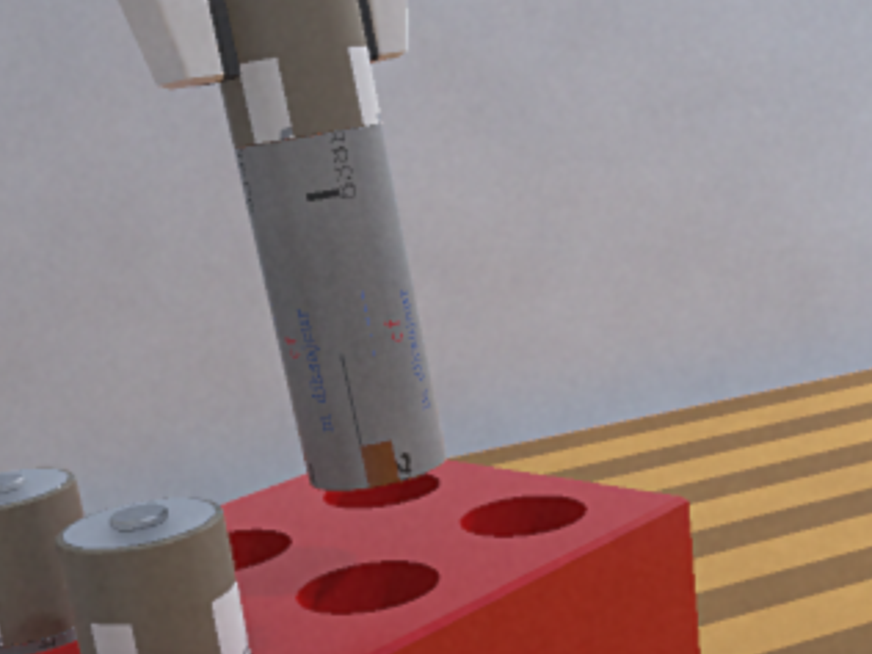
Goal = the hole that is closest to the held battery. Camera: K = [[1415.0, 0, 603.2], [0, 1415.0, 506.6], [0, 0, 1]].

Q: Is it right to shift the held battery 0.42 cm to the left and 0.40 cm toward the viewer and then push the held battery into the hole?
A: No. Swing the held battery's upper end 3° to the right and 2° toward the viewer, pivoting on its leading end. Then make that move, and push it straight in.
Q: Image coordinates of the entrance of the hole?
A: (368, 586)
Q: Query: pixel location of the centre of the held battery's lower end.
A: (379, 470)
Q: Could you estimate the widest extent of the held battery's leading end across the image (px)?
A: 140 px
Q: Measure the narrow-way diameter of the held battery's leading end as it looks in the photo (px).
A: 32 px
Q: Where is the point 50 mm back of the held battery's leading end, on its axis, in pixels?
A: (307, 133)
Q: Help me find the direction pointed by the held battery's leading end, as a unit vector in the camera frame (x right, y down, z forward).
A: [0.16, 0.95, 0.28]
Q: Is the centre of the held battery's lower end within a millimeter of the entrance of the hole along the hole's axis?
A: No
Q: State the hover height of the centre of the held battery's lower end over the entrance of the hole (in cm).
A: 1.66 cm
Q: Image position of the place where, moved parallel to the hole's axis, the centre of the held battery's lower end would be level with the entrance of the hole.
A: (394, 573)
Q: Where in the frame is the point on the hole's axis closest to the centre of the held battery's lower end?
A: (352, 482)
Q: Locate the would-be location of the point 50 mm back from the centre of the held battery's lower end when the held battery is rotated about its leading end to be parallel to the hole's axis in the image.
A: (328, 131)
